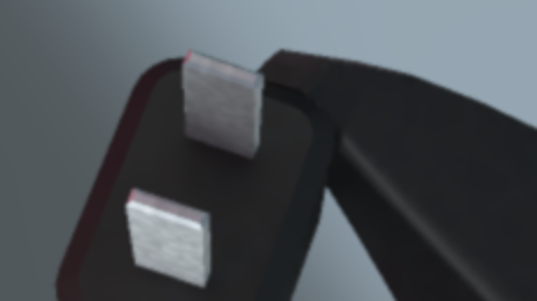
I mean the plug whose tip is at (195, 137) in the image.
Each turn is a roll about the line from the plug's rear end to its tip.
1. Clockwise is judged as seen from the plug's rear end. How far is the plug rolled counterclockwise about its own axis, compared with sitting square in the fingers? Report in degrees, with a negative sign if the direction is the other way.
-18

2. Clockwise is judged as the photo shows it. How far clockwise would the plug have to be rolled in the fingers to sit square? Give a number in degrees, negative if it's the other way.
18

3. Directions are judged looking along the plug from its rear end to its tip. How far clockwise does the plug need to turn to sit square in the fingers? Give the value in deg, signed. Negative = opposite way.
-18

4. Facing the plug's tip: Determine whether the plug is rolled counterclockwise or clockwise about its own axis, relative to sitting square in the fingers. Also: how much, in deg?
18° counterclockwise
